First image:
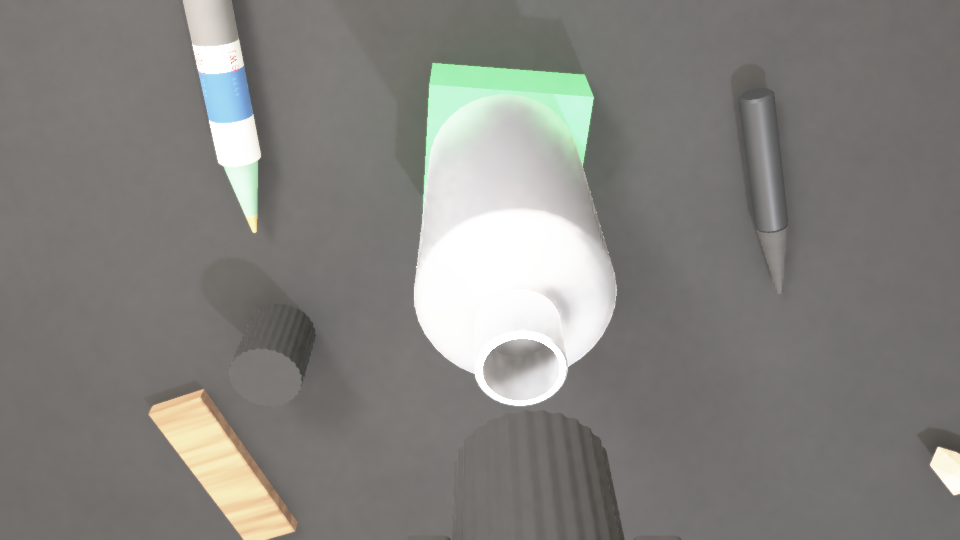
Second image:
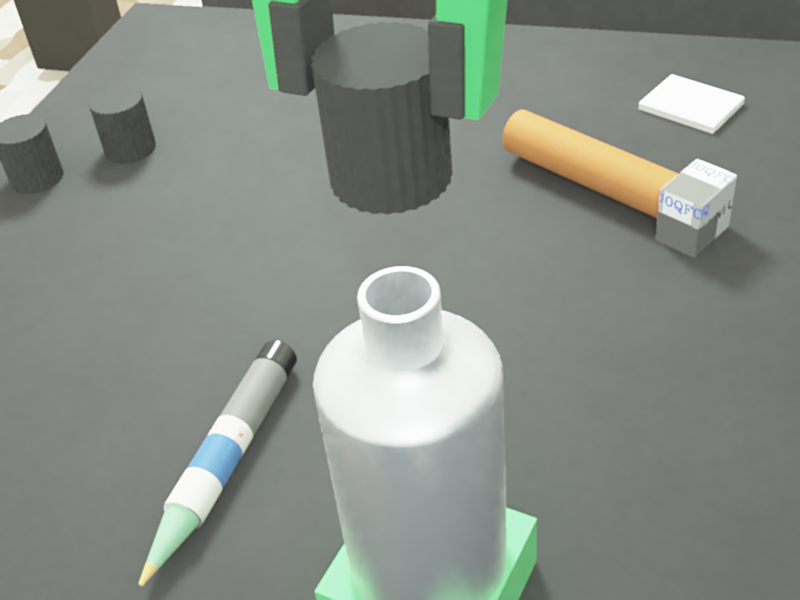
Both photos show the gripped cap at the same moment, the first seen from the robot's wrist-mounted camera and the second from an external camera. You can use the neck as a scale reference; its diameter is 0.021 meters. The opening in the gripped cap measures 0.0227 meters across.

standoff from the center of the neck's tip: 33.9 mm
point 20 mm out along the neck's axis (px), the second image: [391, 230]
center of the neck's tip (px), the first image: [521, 370]
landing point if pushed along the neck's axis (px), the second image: [402, 285]
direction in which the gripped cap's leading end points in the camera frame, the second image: [0.08, 0.74, 0.67]
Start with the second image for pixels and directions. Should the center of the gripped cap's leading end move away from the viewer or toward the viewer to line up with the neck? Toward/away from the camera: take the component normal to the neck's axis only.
toward
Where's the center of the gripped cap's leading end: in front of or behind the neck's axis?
behind
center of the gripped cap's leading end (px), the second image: [391, 176]
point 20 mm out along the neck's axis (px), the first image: [526, 431]
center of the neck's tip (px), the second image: [398, 292]
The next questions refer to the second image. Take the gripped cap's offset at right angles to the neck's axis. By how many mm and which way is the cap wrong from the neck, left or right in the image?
1.3 mm right
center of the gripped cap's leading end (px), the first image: [531, 469]
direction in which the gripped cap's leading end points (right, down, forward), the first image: [0.00, -0.51, 0.86]
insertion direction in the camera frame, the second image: [0.08, 0.74, 0.67]
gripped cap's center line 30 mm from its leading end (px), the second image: [378, 62]
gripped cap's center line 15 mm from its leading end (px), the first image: [536, 533]
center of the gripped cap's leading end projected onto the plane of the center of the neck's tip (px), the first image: [521, 359]
